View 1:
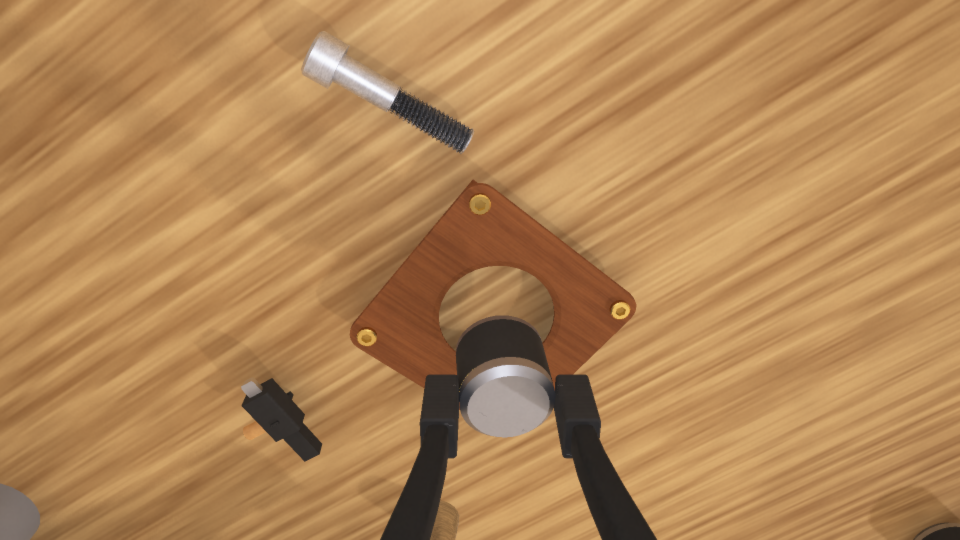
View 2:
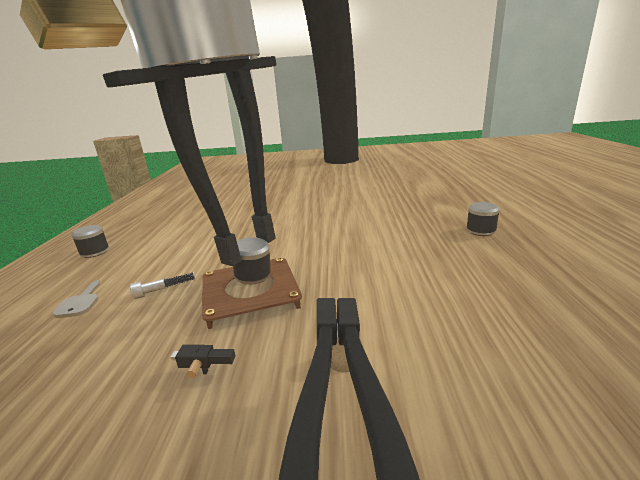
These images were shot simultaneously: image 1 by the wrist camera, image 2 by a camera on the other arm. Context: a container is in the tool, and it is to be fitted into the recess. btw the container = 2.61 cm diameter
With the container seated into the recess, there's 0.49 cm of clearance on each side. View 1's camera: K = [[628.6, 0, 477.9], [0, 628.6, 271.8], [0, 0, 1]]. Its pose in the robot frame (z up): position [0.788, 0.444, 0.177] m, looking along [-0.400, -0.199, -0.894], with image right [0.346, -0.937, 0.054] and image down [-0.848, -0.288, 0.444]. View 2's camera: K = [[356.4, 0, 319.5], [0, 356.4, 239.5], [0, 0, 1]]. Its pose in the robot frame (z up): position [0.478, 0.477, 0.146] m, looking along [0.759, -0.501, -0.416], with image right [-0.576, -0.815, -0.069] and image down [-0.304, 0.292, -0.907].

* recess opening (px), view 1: [497, 319]
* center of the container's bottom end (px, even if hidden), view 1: [498, 346]
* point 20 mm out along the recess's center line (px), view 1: [502, 356]
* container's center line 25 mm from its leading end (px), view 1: [508, 404]
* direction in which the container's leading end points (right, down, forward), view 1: [-0.08, -0.52, 0.85]
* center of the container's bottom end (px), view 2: [252, 276]
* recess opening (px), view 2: [249, 283]
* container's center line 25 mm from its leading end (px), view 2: [250, 245]
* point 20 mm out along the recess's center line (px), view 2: [245, 259]
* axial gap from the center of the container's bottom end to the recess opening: 7.4 mm
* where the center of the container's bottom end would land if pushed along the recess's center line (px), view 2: [254, 285]
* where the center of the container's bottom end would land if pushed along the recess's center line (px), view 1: [496, 333]

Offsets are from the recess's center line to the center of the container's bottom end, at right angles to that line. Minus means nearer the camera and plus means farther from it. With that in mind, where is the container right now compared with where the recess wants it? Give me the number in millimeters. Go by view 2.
-4.0 mm

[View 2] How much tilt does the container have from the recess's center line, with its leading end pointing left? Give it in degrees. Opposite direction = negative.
4

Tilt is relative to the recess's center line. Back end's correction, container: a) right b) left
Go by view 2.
b

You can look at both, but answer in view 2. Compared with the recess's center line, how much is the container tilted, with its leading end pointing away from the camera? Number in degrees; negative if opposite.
3
